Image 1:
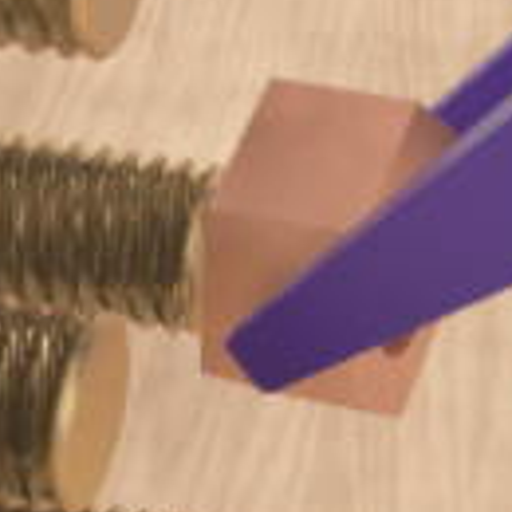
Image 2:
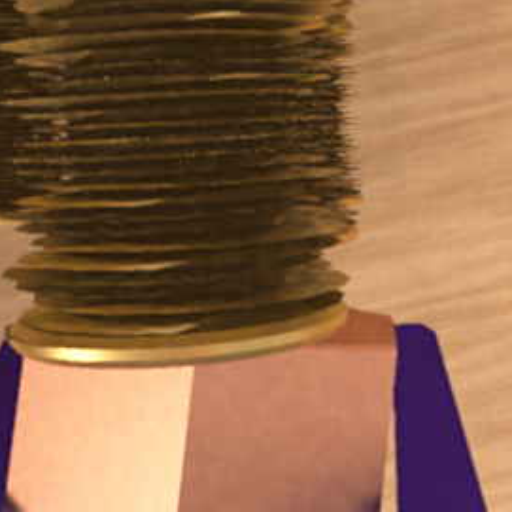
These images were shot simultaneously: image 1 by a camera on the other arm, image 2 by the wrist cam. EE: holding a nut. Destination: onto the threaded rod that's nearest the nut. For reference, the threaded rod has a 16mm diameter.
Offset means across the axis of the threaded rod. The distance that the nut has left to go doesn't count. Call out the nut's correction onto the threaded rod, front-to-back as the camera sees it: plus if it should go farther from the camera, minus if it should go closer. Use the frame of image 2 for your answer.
+3.0 mm
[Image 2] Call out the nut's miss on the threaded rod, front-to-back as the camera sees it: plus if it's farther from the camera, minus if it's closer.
-3.0 mm
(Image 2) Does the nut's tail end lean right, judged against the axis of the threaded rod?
no
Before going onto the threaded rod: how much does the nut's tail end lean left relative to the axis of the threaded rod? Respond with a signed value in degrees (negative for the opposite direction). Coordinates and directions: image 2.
+8.6
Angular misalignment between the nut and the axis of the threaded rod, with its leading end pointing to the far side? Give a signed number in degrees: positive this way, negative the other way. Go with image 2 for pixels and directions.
+1.1
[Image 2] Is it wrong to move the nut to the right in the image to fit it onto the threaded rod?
No
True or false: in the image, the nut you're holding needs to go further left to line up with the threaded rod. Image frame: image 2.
False
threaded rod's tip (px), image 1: (218, 252)
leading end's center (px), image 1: (263, 236)
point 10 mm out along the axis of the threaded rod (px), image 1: (327, 269)
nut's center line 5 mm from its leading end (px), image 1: (316, 246)
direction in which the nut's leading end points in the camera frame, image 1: [-0.95, -0.15, 0.27]
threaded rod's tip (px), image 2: (262, 243)
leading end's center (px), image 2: (227, 311)
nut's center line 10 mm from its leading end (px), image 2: (212, 445)
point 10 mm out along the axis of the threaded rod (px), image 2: (267, 371)
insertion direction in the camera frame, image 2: [-0.04, -1.00, 0.05]
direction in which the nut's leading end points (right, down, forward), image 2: [0.10, -0.99, 0.09]
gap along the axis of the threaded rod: 4.6 mm
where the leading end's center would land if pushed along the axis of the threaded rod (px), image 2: (225, 250)
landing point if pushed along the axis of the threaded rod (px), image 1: (212, 228)
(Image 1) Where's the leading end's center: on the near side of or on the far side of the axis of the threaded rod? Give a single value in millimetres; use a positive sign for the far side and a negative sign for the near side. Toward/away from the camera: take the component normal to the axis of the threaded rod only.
-3.6
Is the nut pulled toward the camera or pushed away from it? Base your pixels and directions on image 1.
pulled
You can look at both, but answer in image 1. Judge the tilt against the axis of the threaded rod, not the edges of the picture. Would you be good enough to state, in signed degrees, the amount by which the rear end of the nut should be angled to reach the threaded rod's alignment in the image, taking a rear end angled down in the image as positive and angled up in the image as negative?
-1.5°
